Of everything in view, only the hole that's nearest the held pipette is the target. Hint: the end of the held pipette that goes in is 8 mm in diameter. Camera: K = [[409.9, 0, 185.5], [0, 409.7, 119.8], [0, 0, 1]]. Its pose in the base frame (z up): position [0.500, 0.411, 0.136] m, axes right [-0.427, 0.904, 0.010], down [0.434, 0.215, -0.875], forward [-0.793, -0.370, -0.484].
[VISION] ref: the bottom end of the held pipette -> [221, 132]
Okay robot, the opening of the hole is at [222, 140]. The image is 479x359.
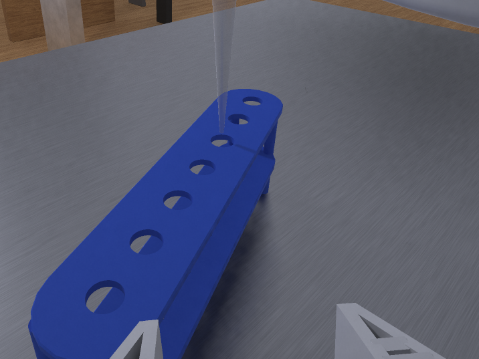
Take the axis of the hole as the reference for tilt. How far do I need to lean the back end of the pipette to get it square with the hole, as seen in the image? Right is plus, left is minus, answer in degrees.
2°
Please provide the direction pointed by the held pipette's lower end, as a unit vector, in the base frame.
[-0.07, 0.01, -1.00]
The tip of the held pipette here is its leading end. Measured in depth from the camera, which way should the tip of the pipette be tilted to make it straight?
Toward the camera
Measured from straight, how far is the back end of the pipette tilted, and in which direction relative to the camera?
4°, toward the camera
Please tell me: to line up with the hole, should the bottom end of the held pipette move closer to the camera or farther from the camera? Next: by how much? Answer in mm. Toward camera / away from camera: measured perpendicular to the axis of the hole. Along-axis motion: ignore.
0.8 mm closer
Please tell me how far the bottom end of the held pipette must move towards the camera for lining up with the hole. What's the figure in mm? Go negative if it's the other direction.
0.8
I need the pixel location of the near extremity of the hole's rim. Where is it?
[222, 147]
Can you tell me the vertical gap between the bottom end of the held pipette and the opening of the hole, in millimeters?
3.3
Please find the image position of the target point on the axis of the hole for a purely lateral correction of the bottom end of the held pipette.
[223, 133]
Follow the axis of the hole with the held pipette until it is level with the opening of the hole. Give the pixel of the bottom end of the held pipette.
[221, 139]
